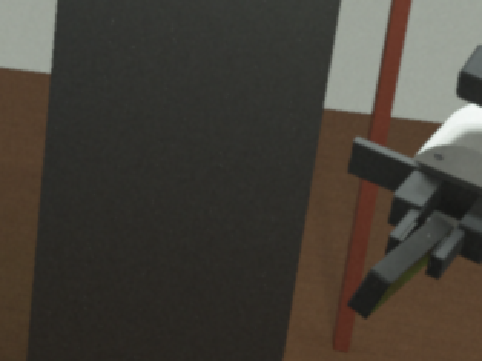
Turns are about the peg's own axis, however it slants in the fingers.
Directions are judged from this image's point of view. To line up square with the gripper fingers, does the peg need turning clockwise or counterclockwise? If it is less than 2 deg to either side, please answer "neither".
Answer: Counterclockwise
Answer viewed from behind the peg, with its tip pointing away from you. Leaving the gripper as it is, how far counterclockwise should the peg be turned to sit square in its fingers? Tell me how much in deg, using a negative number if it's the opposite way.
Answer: -13
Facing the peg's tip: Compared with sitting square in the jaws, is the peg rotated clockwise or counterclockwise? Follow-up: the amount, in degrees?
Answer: 13 deg clockwise
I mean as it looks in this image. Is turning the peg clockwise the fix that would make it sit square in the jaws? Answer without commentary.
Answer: No
